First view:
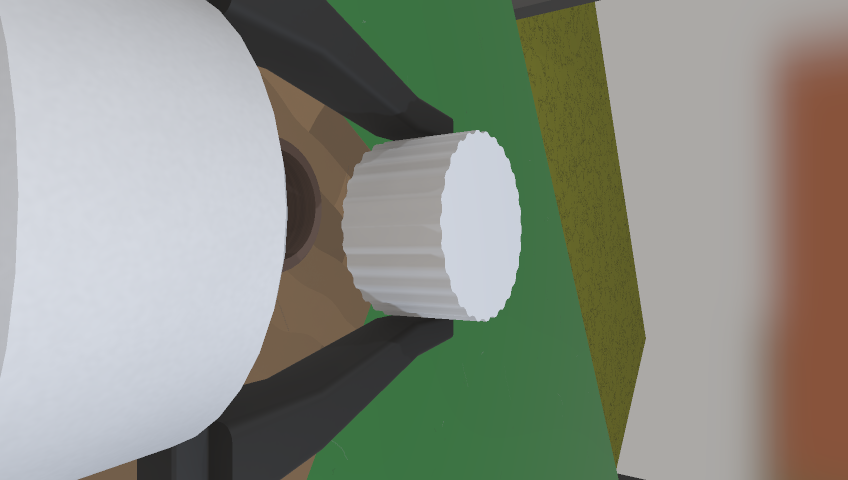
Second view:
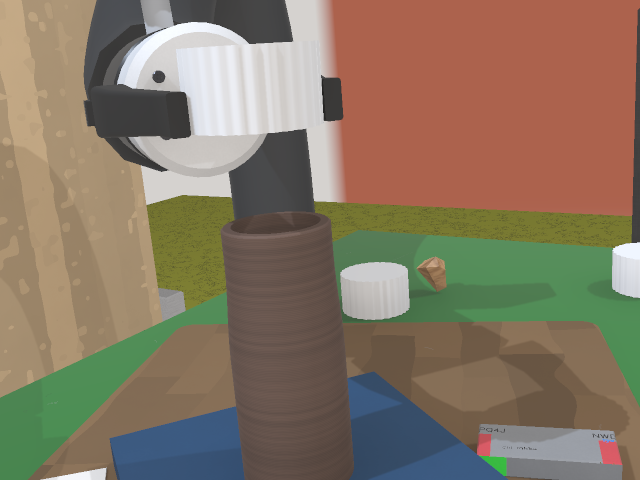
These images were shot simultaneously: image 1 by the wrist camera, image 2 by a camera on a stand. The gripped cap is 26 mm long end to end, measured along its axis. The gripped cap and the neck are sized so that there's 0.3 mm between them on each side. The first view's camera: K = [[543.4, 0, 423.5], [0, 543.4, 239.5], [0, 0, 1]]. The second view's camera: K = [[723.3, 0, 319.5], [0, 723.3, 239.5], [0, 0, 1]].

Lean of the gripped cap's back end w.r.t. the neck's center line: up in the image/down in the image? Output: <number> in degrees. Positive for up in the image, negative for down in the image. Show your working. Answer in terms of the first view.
Leading end at (397, 228)
20 mm back along its center line: (465, 226)
If it were straight, that would be at (465, 227)
The difference has a component of 1.0 px up in the image
At about 4.15 px/mm, that's 1.0 / 4.15 = 0.2 mm
Its back end leans asin(0.2 / 20) = 1° that way, so its leading end points down in the image
=> 1

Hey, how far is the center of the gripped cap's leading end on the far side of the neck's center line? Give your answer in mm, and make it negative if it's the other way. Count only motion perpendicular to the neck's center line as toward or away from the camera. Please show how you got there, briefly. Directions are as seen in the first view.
The first view: leading end at (397, 228), neck at (275, 204)
The second view: leading end at (254, 126), neck at (275, 223)
Let g be the gap along the axis, d the offset away from the first view's camera, and s the offset downward in the first view
s ≈ 7.5 mm
In the first view it looks 30.1 mm out along the axis: 0.67 g + 0.74 d - 0.03 s = 30.1
In the second view it looks 31.6 mm out along the axis: 0.98 g - 0.2 d - 0.08 s = 31.6
Solving: g = 34.8 mm, d = 9.5 mm
=> 9.5

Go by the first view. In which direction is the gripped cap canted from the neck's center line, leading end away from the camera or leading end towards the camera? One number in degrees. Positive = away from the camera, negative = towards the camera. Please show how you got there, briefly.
Leading end at (397, 228)
20 mm back along its center line: (465, 226)
If it were straight, that would be at (465, 227)
The difference has a component of 0.8 px away from the camera
At about 1.97 px/mm, that's 0.8 / 1.97 = 0.4 mm
Its back end leans asin(0.4 / 20) = 1° that way, so its leading end points towards the camera
=> -1
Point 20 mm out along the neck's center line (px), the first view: (329, 202)
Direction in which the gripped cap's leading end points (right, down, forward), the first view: [-0.85, 0.01, 0.52]
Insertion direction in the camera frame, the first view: [-0.84, 0.00, 0.54]
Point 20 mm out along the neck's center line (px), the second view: (270, 166)
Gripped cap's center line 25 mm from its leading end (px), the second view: (248, 46)
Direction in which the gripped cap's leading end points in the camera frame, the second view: [0.06, 0.96, 0.26]
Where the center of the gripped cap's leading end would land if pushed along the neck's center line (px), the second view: (265, 231)
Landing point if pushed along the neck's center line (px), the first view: (300, 230)
